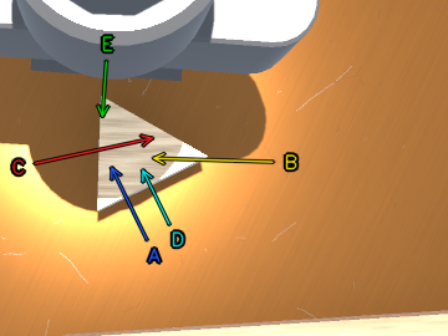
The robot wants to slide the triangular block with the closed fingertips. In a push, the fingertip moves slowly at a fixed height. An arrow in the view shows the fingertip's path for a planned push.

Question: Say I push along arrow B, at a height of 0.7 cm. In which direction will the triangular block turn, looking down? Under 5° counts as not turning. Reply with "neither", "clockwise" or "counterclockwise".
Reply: neither
